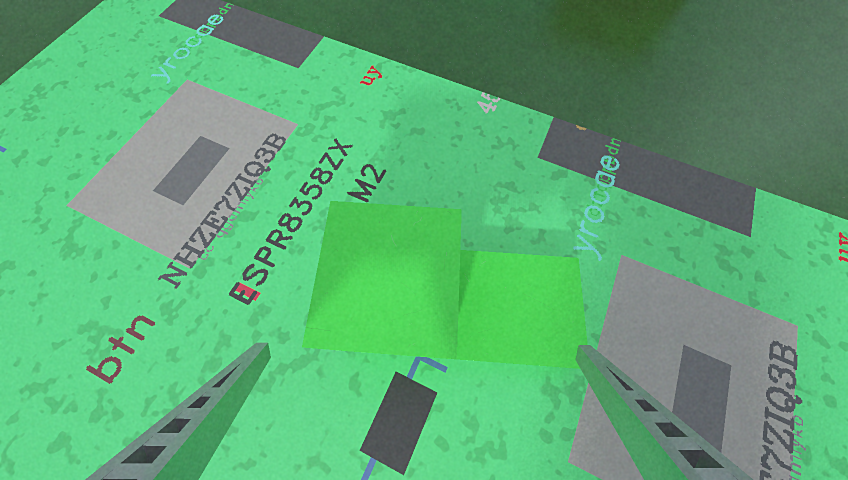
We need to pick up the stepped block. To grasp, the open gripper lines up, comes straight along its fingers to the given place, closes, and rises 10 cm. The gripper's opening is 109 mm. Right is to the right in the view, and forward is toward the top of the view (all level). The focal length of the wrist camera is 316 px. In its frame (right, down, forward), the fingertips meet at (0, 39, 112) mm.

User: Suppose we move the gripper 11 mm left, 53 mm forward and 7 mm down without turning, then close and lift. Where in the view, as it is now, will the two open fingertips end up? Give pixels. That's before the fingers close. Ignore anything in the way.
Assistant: (272, 221) and (524, 223)

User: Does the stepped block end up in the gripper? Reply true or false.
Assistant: true

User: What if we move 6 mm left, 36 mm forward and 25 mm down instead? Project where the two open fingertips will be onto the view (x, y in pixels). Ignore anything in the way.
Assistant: (293, 270) and (526, 272)

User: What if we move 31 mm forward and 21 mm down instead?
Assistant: (302, 278) and (544, 280)

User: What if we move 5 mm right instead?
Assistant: (284, 350) and (591, 352)
